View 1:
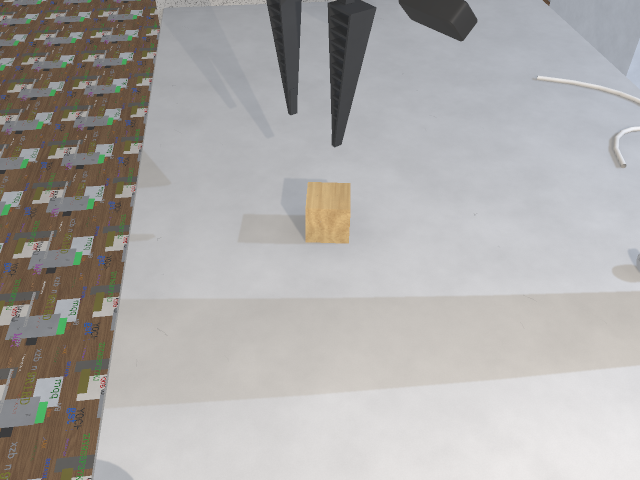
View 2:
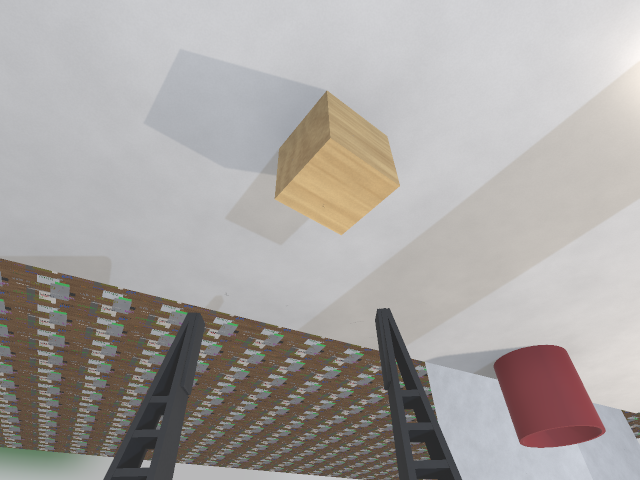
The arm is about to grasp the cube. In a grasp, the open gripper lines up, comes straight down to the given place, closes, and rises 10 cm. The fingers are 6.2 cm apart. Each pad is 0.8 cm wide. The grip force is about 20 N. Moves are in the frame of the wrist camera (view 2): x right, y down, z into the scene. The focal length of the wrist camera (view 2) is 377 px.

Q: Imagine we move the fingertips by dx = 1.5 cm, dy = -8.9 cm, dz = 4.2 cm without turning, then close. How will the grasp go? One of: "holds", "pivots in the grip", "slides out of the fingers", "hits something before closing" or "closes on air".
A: slides out of the fingers
